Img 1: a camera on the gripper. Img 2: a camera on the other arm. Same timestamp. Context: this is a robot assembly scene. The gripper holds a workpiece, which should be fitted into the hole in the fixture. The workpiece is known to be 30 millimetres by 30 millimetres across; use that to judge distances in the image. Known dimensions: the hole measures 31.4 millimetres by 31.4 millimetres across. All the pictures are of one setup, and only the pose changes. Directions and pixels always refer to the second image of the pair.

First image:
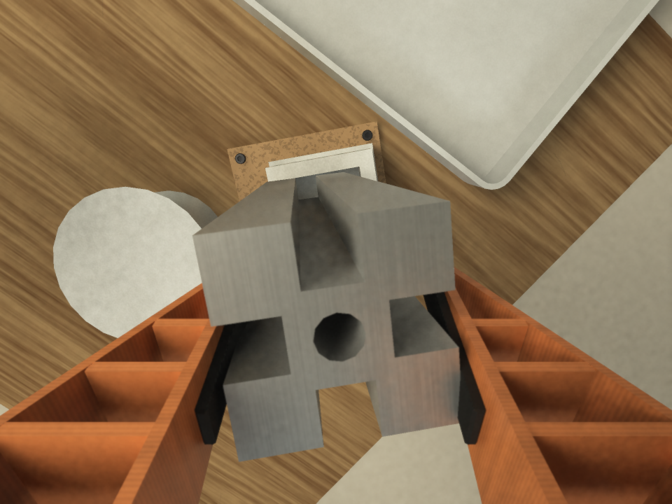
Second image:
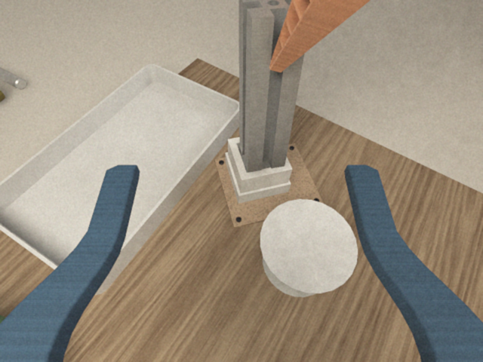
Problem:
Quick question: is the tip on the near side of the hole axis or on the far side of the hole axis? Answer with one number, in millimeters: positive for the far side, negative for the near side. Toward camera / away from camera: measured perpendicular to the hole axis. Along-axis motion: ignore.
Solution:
-6.4
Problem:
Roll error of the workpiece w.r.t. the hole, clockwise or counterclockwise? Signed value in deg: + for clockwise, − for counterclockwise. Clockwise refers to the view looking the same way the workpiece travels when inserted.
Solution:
3
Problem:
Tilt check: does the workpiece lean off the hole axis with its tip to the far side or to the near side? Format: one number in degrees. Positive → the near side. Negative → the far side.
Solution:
6
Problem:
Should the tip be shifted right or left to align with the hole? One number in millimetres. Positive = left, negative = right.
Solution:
2.1
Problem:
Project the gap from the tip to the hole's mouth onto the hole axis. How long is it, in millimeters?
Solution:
6.3 mm

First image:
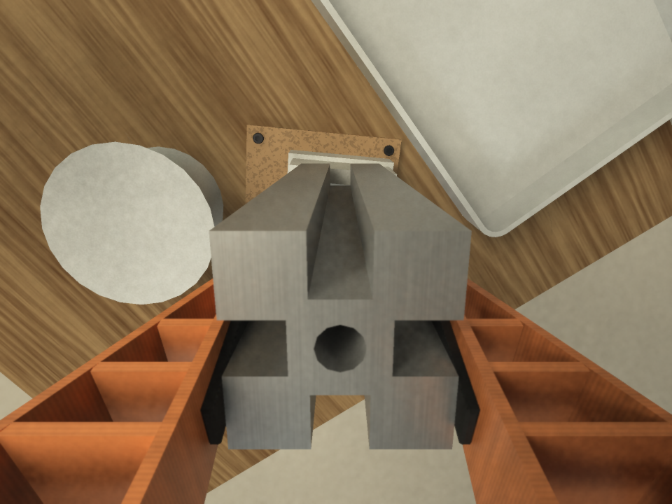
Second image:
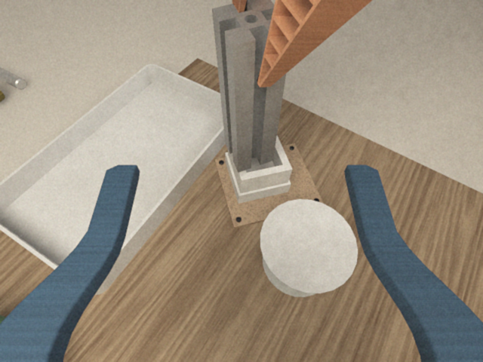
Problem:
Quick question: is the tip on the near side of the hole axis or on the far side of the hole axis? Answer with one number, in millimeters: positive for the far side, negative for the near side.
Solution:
-4.3
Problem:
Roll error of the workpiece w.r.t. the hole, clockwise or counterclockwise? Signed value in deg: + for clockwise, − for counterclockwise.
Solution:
-5
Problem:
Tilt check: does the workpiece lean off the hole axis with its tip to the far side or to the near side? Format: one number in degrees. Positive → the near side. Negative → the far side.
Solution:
-4
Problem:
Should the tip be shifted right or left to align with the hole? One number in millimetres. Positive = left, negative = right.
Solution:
-8.8
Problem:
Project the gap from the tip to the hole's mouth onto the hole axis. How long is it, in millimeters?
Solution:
6.2 mm

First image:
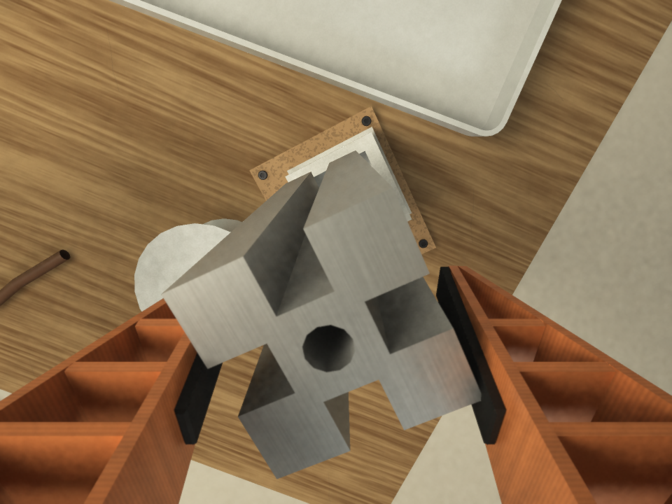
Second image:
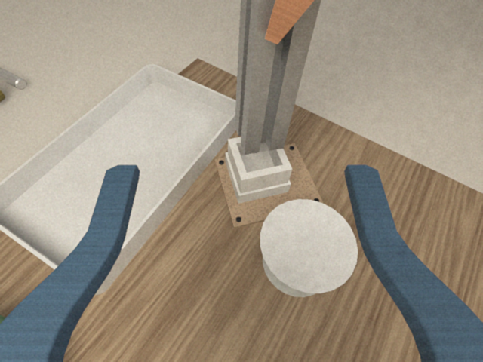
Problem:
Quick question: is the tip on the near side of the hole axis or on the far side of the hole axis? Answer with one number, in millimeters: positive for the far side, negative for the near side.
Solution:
-4.2
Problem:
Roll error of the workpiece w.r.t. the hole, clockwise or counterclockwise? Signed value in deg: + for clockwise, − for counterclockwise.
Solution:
2
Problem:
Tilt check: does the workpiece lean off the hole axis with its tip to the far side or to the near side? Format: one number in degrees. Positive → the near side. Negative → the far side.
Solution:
2
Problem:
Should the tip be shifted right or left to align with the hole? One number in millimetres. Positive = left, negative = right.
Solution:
-2.4
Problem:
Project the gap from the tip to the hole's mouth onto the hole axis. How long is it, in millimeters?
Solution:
26.5 mm

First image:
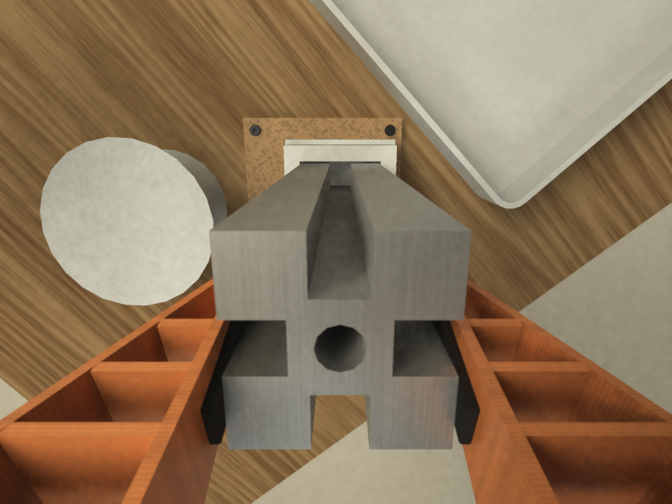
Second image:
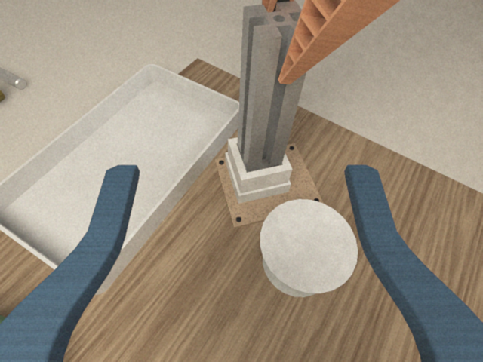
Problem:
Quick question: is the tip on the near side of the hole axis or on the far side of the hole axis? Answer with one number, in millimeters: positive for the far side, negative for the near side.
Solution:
0.0
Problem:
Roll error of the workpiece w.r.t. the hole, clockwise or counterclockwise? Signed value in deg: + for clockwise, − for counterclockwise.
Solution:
0
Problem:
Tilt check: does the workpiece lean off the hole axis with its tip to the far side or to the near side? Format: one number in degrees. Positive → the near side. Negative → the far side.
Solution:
0
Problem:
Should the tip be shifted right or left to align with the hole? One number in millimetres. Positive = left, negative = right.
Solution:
0.0
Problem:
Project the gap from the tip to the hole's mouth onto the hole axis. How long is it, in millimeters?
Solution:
0.6 mm

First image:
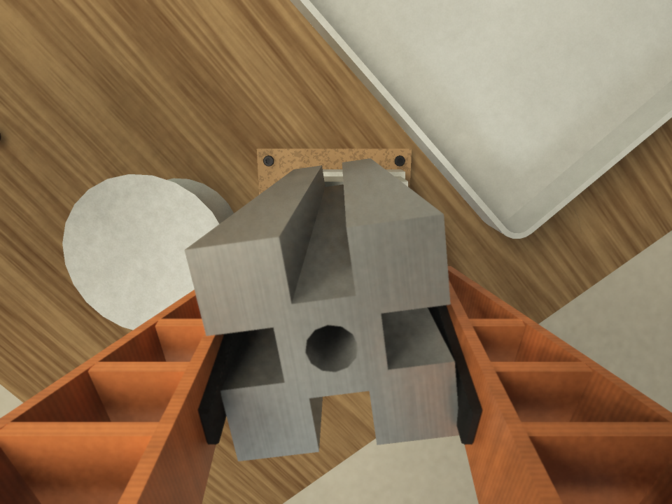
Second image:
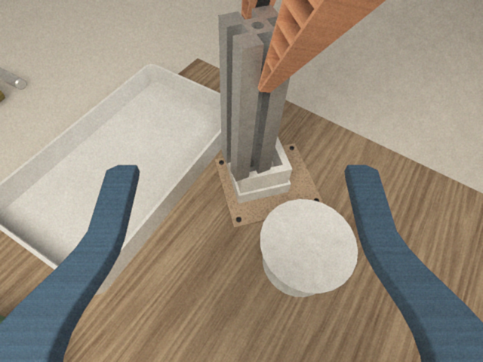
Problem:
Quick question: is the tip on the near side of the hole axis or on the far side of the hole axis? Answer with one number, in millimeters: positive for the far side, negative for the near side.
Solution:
-11.1
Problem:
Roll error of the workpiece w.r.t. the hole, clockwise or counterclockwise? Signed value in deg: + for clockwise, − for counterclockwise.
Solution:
-8
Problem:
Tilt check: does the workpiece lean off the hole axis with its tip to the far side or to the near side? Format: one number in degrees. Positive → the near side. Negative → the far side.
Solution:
0
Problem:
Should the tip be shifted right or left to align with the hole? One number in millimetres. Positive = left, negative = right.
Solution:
-10.4
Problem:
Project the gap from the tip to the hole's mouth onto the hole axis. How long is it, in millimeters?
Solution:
2.2 mm

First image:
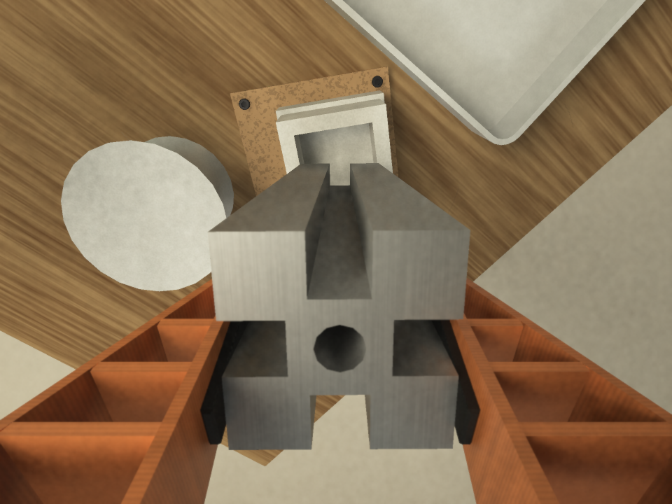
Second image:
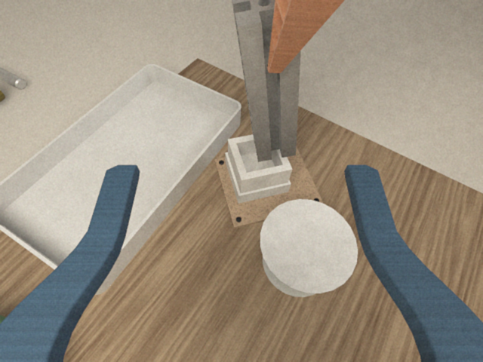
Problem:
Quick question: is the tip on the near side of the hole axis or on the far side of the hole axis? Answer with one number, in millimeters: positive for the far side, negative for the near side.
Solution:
3.2
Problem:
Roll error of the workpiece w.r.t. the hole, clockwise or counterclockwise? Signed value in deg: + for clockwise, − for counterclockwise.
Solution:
9
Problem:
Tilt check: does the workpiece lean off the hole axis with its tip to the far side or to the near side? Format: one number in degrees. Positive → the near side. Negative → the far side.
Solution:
-5
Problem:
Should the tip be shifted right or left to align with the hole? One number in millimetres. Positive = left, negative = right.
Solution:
10.1
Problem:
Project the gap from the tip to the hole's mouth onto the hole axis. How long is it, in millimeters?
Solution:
12.4 mm
